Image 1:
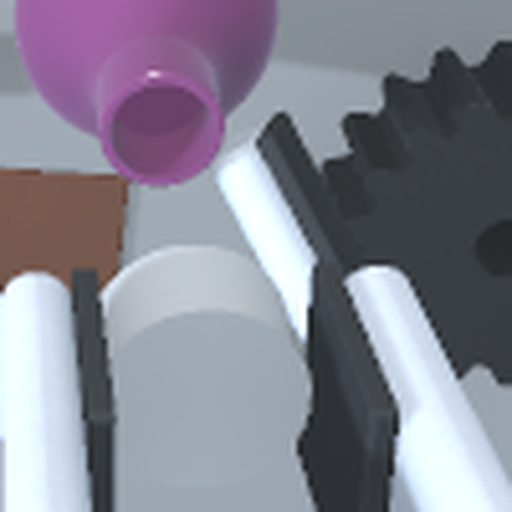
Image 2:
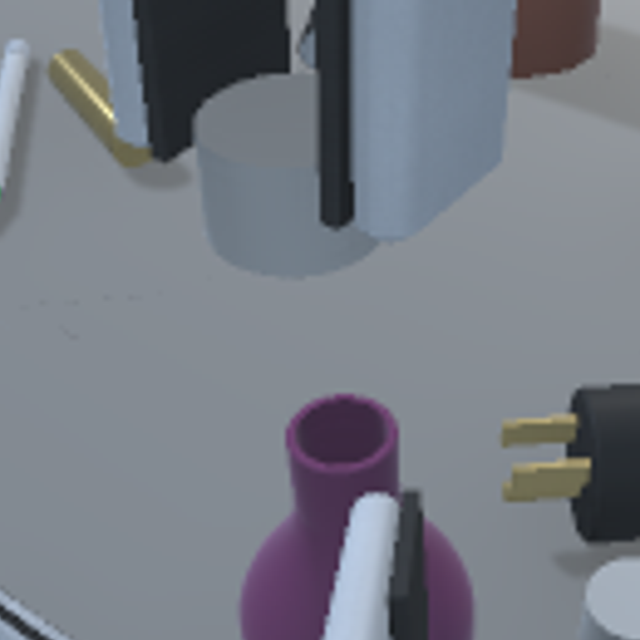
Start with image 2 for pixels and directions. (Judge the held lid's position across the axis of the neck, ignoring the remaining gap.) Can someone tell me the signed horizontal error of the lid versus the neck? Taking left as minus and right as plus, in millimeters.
-3 mm
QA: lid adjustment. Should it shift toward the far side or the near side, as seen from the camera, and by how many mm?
Far side, 5 mm
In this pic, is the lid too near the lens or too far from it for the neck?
Too near
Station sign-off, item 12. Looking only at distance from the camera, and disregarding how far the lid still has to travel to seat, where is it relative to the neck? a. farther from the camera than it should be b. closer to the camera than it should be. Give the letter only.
b
